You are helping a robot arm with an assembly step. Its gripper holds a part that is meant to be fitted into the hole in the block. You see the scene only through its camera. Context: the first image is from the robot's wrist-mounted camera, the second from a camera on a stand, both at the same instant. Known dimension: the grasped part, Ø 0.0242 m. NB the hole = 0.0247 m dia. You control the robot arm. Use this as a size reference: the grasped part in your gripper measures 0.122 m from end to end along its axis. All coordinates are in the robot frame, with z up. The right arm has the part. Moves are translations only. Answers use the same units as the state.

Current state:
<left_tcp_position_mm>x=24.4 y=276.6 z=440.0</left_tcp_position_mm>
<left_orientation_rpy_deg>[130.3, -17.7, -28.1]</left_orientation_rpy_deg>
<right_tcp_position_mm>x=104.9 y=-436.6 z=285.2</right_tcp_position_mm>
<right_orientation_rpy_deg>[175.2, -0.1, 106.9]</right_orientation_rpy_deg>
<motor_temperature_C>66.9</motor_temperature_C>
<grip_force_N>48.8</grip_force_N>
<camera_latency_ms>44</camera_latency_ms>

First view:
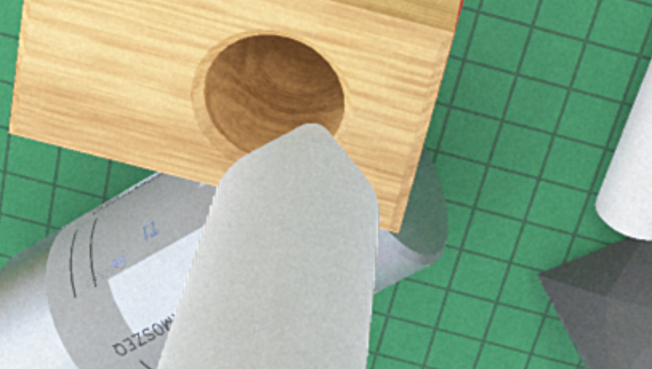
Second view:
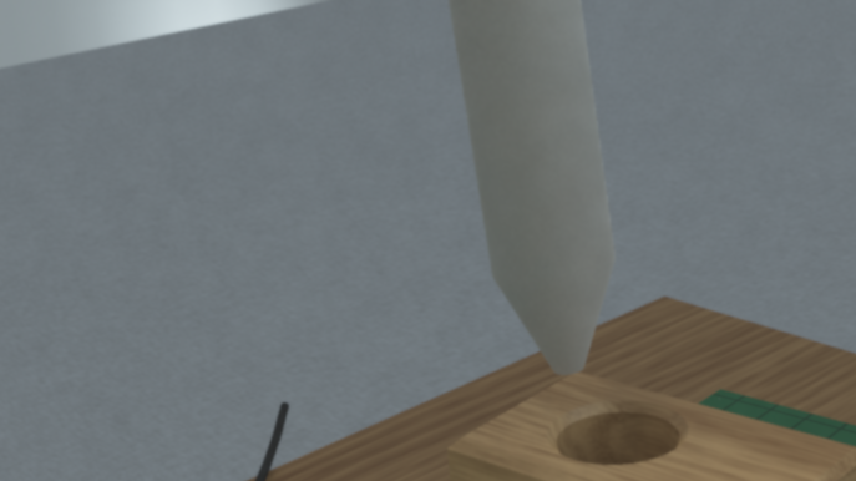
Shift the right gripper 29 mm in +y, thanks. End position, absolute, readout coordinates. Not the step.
x=104.9 y=-407.6 z=285.2
